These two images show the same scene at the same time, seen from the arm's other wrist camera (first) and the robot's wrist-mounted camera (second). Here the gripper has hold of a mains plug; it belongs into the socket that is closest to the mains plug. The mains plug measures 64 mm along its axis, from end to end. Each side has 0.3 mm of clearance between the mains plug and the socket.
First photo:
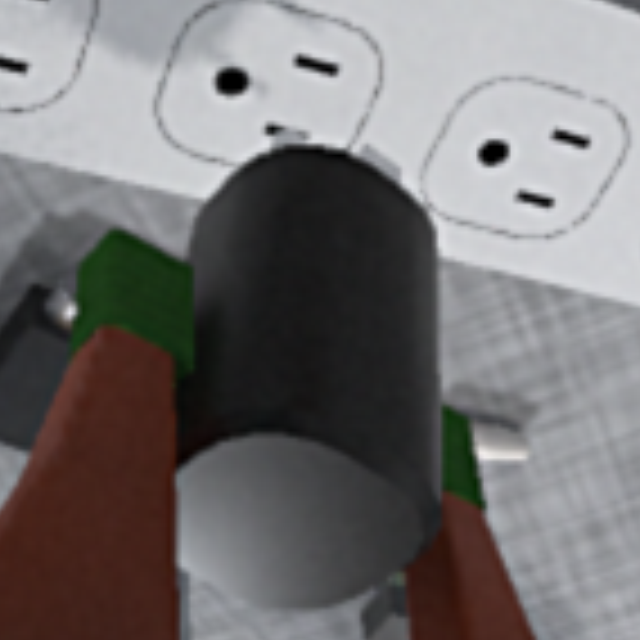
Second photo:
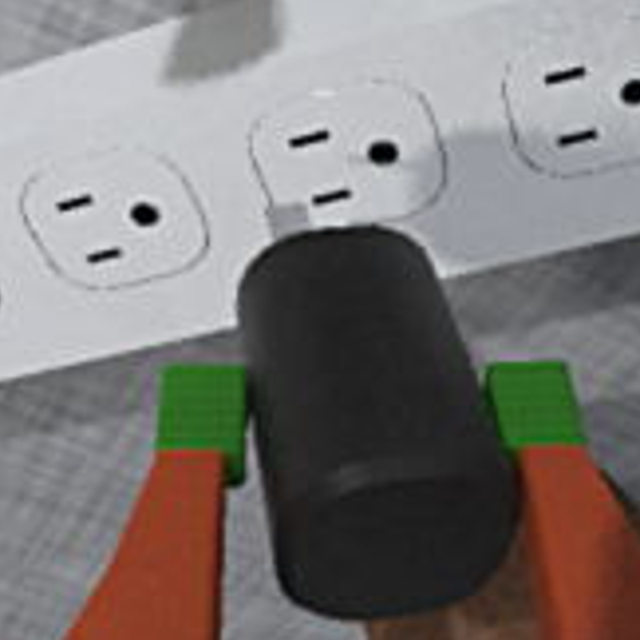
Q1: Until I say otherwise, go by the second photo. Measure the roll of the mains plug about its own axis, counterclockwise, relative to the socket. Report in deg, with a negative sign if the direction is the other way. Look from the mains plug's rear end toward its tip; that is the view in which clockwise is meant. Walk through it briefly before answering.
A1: Across its tip, its midline runs from (266, 242) to (367, 233)
Matched to the socket, that would run from (268, 255) to (365, 220)
So it's rolled about 18° clockwise
=> -18
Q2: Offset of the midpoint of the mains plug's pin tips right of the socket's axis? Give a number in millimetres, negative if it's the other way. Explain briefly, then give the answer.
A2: Tip at (317, 238), socket at (349, 161)
Gap along the axis ≈ 17.2 mm
Pushed straight in, it lands at (317, 174)
Its miss has a component of 32.9 px left
Scale that way ≈ 5.88 px/mm
Offset = 32.9 / 5.88 = 5.6 mm
=> -5.6
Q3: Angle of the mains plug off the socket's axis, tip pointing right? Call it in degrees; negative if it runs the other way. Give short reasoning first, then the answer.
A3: Tip at (317, 238)
50 mm back along its center line: (378, 466)
If it were straight, that would be at (317, 490)
The difference has a component of 61.3 px right
At about 7.94 px/mm, that's 61.3 / 7.94 = 7.7 mm
Its rear end leans asin(7.7 / 50) = 9° that way, so its tip points left
=> -9
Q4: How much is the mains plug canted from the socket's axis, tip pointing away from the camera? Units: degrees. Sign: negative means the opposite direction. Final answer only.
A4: 4
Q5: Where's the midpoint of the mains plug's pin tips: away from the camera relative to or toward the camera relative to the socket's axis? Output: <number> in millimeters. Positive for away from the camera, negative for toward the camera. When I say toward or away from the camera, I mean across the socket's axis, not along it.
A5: 2.5
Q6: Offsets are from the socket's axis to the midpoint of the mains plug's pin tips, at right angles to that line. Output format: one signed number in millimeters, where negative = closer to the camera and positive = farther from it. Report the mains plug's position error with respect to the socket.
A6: 2.5
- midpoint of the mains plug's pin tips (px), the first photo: (322, 165)
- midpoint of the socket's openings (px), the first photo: (269, 91)
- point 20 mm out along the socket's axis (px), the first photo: (281, 171)
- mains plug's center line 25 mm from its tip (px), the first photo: (310, 280)
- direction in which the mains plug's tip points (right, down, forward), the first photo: [0.12, -0.63, 0.77]
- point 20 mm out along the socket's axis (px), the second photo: (352, 236)
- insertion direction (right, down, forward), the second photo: [0.01, -0.68, 0.73]
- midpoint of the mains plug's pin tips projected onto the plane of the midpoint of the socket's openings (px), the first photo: (309, 97)
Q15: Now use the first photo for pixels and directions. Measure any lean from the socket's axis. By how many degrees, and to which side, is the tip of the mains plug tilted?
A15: 9° to the right
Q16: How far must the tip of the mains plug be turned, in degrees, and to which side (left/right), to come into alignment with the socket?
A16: 9 degrees, left
